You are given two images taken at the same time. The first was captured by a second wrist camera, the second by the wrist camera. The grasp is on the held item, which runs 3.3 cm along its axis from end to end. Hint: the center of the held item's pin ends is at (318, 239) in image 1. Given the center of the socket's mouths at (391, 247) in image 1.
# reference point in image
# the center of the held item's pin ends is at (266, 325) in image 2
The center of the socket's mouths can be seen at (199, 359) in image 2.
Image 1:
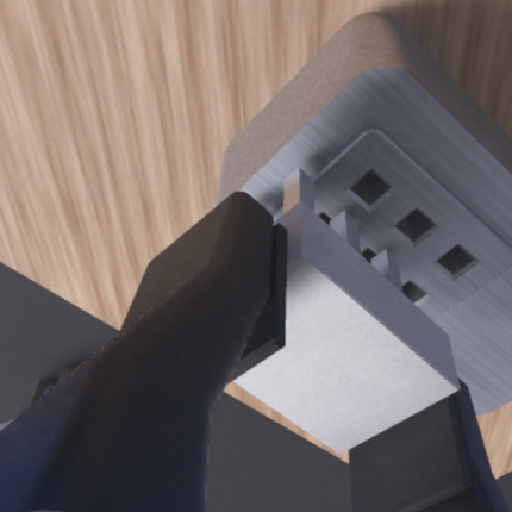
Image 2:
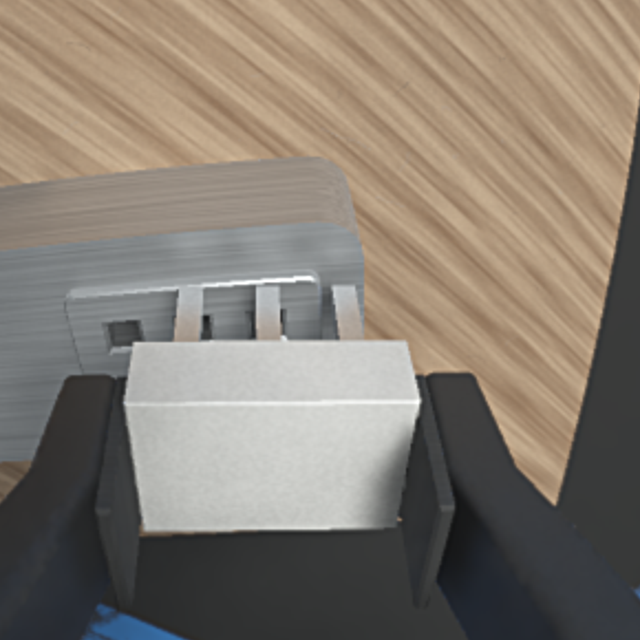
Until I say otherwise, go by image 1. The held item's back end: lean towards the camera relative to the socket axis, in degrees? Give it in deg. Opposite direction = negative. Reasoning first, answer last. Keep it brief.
If it were straight, the held item would be seen about 37° from end-on
It's seen about 37° from end-on
Its back end leans 37 - 37 = 0°
Final answer: 0

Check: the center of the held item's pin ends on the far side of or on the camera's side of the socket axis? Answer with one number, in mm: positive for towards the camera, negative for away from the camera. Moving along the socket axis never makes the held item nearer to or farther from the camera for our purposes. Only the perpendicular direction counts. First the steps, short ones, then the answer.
Image 1: leading end at (318, 239), socket at (391, 247)
Image 2: leading end at (266, 325), socket at (199, 359)
Let g be the gap along the axis, d the offset away from image 1's camera, and s the offset to the right in image 1
s ≈ -13.3 mm
In image 1 it looks -3.5 mm out along the axis: 0.61 g + 0.79 d + 0.06 s = -3.5
In image 2 it looks -6.3 mm out along the axis: 0.63 g - 0.38 d + 0.67 s = -6.3
Solving: g = 1.4 mm, d = -4.5 mm
Final answer: 4.5

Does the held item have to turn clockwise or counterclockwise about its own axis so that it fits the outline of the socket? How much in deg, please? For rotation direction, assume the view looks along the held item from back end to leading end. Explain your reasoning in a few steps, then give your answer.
Across its leading end, its midline runs from (288, 262) to (351, 216)
Matched to the socket, that would run from (290, 263) to (348, 214)
So it's rolled about 4° clockwise
Final answer: counterclockwise, 4 deg

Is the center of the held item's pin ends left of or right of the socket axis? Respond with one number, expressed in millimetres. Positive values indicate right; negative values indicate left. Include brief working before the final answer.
Leading end at (318, 239), socket at (391, 247)
Gap along the axis ≈ 1.4 mm
Pushed straight in, it lands at (318, 235)
Its miss has a component of 70.8 px left
Scale that way ≈ 5.32 px/mm
Offset = 70.8 / 5.32 = 13.3 mm
Final answer: -13.3

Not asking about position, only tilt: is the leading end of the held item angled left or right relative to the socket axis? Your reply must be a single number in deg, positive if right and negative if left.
0

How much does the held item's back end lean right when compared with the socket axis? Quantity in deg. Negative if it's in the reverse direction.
0
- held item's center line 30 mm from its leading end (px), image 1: (323, 355)
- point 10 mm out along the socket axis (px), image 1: (396, 280)
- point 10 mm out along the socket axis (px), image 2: (197, 398)
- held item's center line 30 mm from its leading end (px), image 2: (271, 458)
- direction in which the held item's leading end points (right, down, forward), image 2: [0.00, -0.67, 0.74]
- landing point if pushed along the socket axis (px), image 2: (266, 319)
